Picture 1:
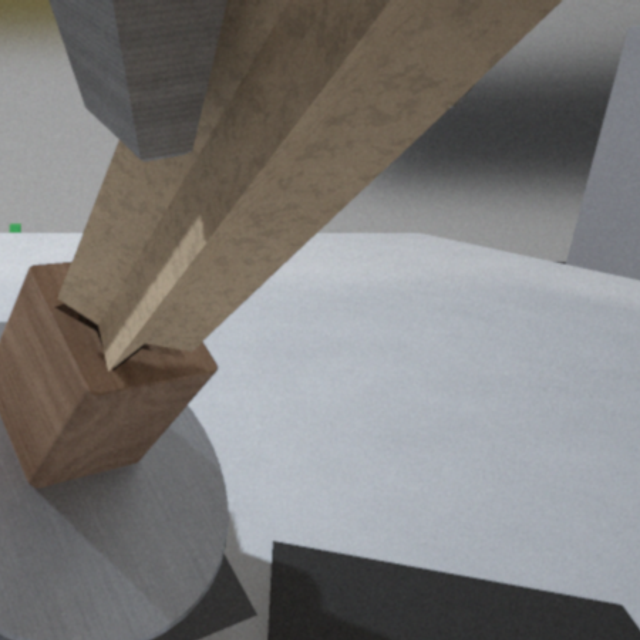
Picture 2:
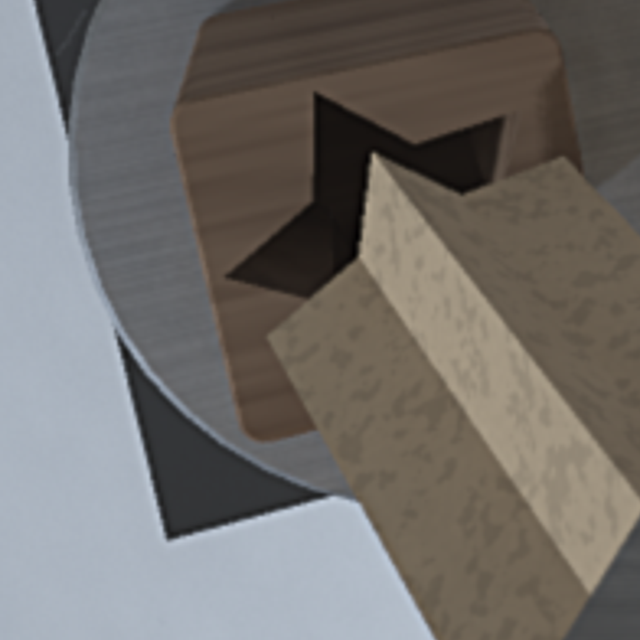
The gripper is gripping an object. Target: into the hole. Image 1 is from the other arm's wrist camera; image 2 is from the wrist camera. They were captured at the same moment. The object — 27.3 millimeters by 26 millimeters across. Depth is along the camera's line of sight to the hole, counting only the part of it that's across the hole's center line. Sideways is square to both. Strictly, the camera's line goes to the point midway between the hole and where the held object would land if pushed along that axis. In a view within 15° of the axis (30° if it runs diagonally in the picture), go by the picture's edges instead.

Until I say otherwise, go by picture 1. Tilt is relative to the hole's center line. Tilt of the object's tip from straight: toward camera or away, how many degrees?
Away, 21°

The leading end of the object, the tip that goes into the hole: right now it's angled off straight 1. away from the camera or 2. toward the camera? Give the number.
1

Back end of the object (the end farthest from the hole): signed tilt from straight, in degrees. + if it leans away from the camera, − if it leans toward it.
-21°

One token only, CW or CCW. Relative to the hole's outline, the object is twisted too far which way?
CW

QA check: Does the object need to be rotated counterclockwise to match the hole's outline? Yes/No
Yes

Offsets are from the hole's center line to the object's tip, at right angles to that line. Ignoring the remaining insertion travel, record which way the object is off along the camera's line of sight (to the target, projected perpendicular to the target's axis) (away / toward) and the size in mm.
Toward, 3 mm

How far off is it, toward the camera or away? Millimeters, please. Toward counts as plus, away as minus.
+3 mm

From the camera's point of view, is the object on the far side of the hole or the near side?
The near side
